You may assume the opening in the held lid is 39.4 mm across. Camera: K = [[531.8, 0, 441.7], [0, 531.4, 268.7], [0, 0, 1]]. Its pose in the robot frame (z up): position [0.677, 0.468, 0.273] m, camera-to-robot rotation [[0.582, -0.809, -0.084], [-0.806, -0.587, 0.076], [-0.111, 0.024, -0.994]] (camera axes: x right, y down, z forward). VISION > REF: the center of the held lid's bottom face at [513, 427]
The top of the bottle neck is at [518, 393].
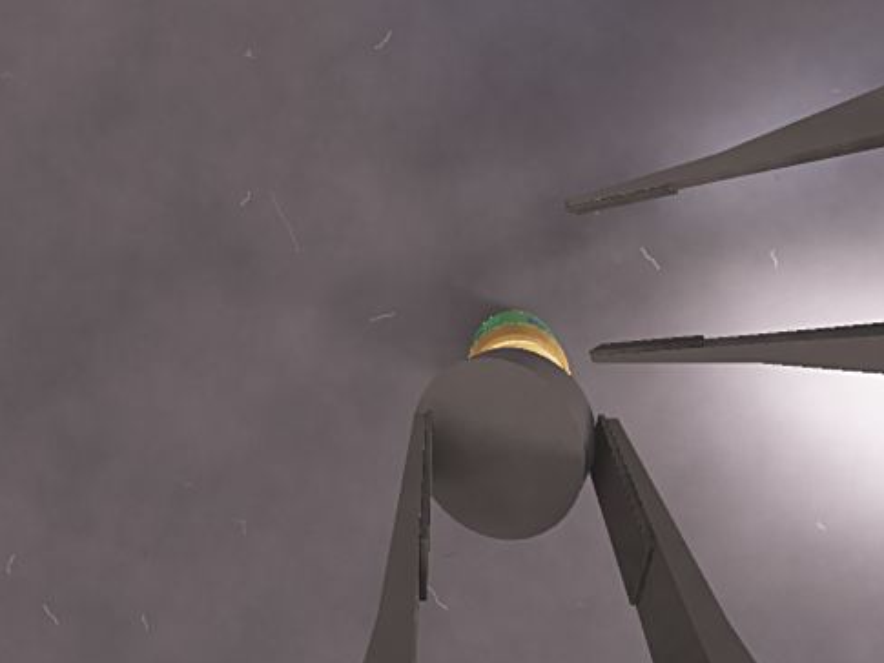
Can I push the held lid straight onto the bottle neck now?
Not yet. Swing the held lid's tail end 18.4 deg right, pivoting on its leading end. Shift the held lid 2.9 mm right and 2.9 mm down in the image. Then slide it straight on.

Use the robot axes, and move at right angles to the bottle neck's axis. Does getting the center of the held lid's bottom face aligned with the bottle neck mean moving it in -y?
yes

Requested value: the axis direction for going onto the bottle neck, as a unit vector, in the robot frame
[0.00, 0.00, -1.00]

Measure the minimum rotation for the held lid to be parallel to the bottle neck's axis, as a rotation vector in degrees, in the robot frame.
[15, 11, 0]

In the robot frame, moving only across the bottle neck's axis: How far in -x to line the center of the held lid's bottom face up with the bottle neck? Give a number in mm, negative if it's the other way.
0.6
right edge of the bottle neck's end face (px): [570, 394]
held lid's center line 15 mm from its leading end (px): [495, 445]
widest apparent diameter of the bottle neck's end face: 103 px
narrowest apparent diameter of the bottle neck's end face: 99 px
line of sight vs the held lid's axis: 24.5 deg
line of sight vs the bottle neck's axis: 14.5 deg
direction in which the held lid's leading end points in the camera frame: [0.42, -0.02, 0.91]

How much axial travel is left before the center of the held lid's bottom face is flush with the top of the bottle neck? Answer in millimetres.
Hard to tell from nearly end-on: roughly 32 to 52 mm. A side view would settle it.
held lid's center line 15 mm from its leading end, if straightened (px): [515, 447]
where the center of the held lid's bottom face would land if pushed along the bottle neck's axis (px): [510, 385]
